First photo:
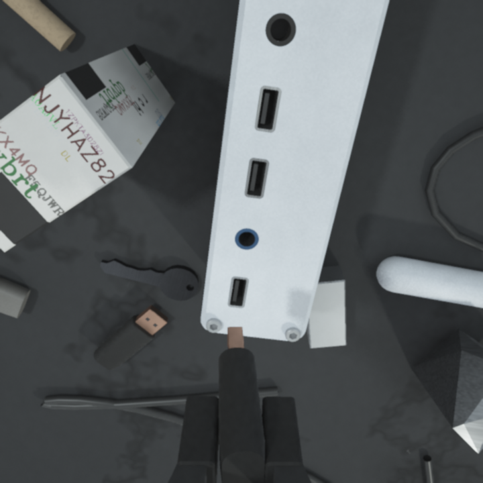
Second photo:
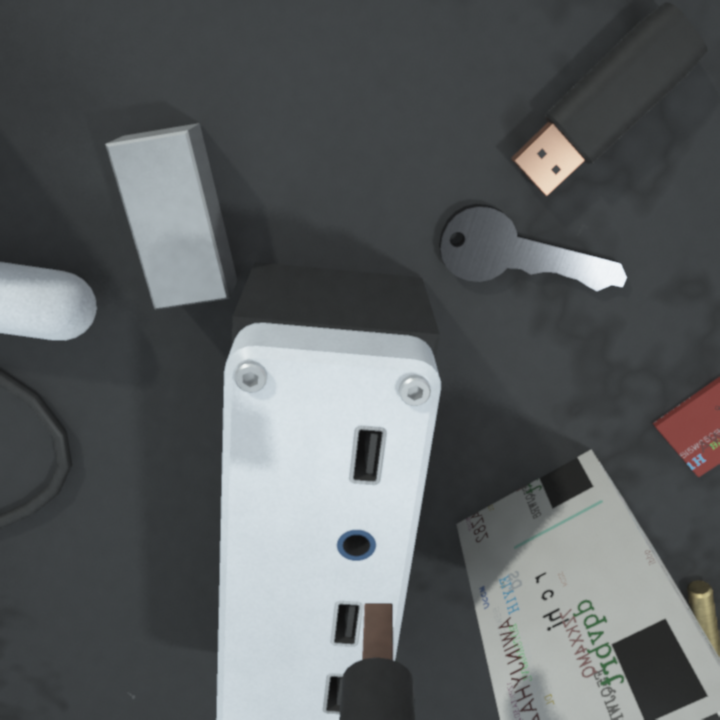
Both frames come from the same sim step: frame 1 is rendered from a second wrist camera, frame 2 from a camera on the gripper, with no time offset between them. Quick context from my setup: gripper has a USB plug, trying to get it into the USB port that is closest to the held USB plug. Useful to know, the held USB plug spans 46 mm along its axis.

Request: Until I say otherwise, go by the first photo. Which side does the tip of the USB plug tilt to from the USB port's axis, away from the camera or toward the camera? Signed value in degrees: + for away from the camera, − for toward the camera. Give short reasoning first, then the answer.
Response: Tip at (234, 342)
30 mm back along its center line: (239, 418)
If it were straight, that would be at (232, 421)
The difference has a component of 2.2 px toward the camera
At about 2.89 px/mm, that's 2.2 / 2.89 = 0.8 mm
Its rear end leans asin(0.8 / 30) = 2° that way, so its tip points away from the camera
Answer: 2
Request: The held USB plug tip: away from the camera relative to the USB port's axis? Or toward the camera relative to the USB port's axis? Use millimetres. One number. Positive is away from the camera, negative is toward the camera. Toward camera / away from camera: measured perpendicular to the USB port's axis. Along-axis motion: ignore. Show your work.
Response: The first photo: tip at (234, 342), USB port at (238, 292)
The second photo: tip at (379, 629), USB port at (367, 455)
Let g be the gap along the axis, d the offset away from the first photo's camera, and s the offset to the right in the first photo
s ≈ -0.7 mm
In the first photo it looks 15.1 mm out along the axis: 0.55 g + 0.83 d = 15.1
In the second photo it looks 27.7 mm out along the axis: 0.54 g - 0.84 d - 0.03 s = 27.7
Solving: g = 39.2 mm, d = -7.8 mm
Answer: -7.8
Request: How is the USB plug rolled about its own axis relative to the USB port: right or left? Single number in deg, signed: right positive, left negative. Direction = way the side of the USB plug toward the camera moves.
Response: -8
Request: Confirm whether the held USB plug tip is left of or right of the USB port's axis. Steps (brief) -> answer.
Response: Tip at (234, 342), USB port at (238, 292)
Gap along the axis ≈ 39.1 mm
Pushed straight in, it lands at (236, 275)
Its miss has a component of 1.9 px left
Scale that way ≈ 2.62 px/mm
Offset = 1.9 / 2.62 = 0.7 mm
Answer: Left
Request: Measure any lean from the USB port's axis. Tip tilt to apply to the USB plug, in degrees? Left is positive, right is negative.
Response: -3°
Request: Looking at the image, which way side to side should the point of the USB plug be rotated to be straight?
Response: Right
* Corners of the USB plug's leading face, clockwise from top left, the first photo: (227, 326), (242, 326), (242, 357), (227, 358)
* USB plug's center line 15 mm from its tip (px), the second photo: (377, 713)
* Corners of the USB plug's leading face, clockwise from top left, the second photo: (364, 601), (392, 601), (393, 655), (366, 655)
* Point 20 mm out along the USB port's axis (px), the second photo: (370, 516)
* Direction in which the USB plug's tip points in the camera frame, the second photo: [0.04, -0.44, 0.89]
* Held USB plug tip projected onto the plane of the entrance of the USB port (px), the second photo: (371, 486)
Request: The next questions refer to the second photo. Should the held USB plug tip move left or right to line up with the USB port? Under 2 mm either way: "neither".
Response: neither
